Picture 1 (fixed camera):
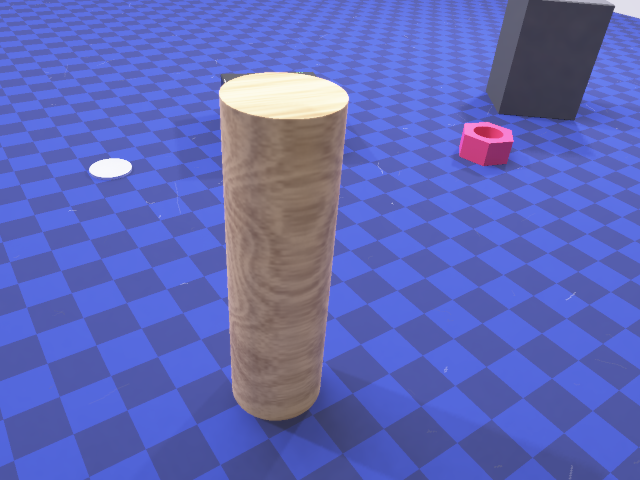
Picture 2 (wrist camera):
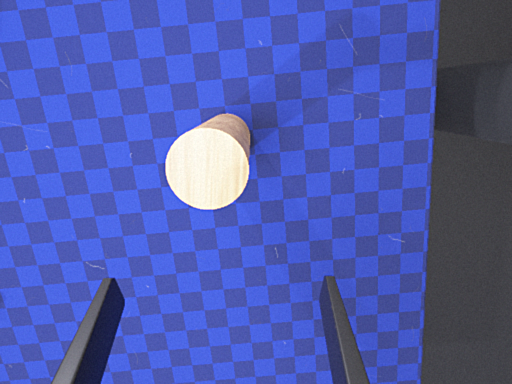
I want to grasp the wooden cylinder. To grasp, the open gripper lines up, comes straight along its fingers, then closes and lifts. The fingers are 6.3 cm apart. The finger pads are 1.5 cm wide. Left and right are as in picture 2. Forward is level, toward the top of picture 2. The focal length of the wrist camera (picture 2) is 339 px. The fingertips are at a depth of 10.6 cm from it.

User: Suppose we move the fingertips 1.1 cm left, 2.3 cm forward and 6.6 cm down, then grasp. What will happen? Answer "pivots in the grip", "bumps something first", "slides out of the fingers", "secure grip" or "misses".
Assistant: secure grip
